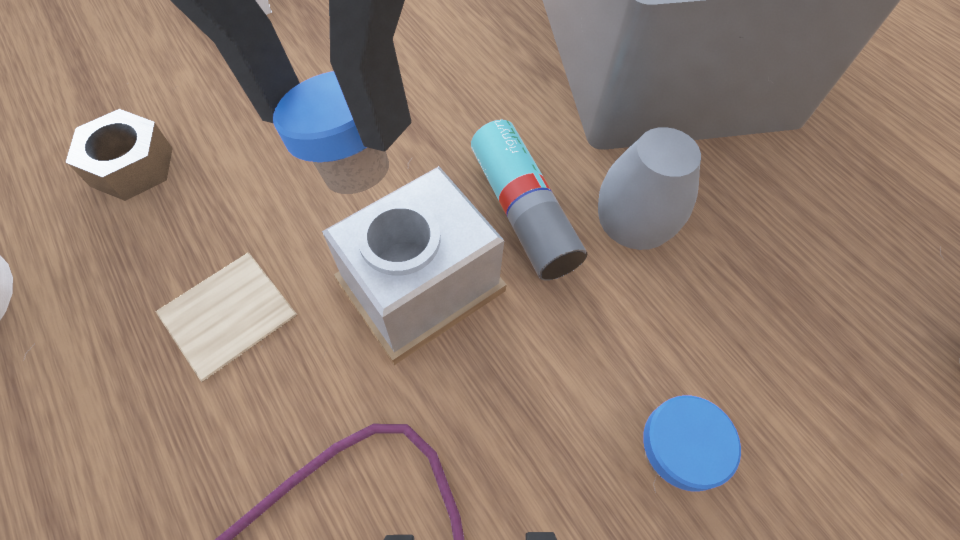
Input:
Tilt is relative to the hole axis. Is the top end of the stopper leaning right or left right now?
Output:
Left

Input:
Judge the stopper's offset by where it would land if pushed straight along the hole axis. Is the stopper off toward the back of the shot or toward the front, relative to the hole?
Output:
Toward the back

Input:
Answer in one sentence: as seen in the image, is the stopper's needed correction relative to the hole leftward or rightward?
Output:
Its needed correction is rightward.

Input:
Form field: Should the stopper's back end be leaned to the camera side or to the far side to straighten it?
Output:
The back end should be leaned 13° to the camera side.
